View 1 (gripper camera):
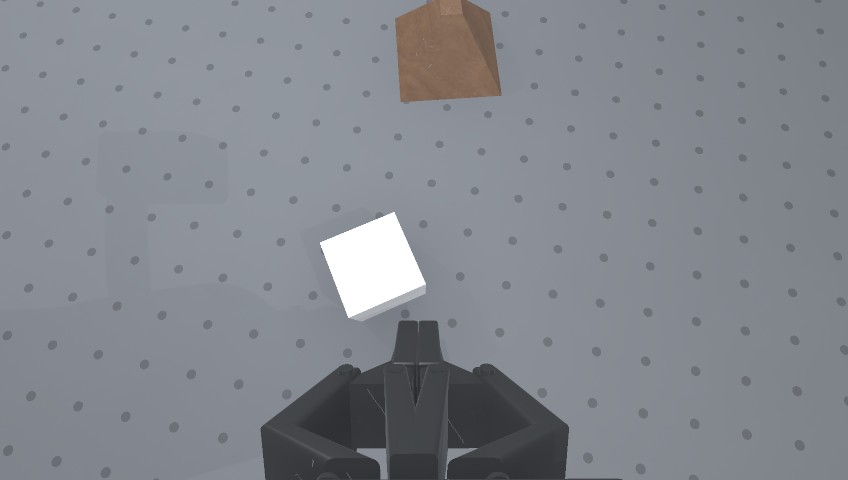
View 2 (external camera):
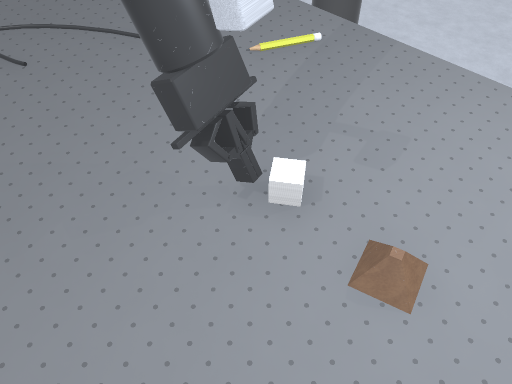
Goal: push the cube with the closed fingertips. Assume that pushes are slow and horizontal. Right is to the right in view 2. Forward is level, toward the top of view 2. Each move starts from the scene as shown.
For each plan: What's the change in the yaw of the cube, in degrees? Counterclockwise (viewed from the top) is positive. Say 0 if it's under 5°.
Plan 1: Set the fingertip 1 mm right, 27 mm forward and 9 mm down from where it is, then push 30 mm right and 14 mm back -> -26
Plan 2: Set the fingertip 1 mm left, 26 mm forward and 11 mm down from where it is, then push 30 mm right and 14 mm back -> -24
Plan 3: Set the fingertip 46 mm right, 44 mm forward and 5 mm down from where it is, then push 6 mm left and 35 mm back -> 0
